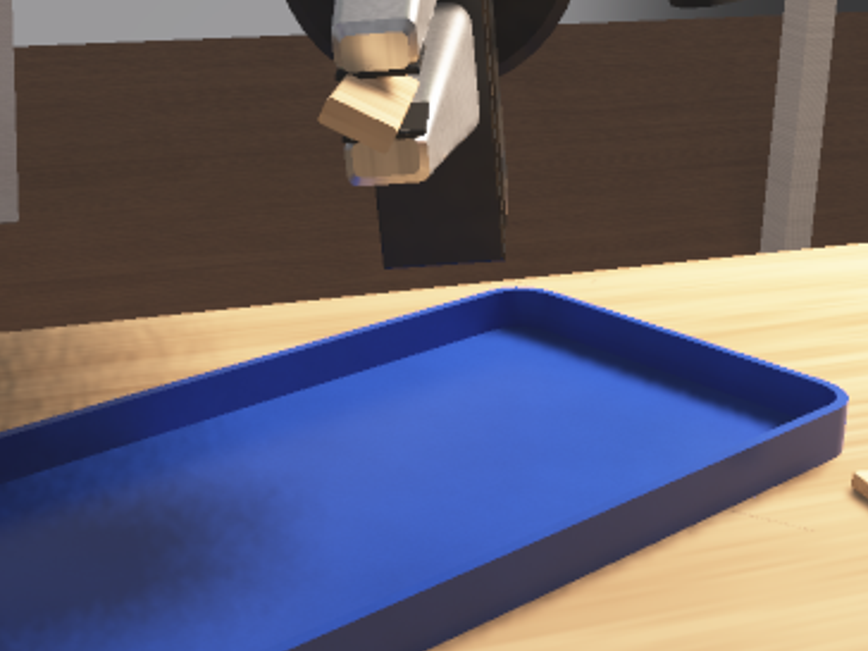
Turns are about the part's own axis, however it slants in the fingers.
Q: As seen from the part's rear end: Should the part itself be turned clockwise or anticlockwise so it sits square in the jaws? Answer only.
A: Clockwise
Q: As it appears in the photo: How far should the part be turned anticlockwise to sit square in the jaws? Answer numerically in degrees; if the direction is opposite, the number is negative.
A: 31
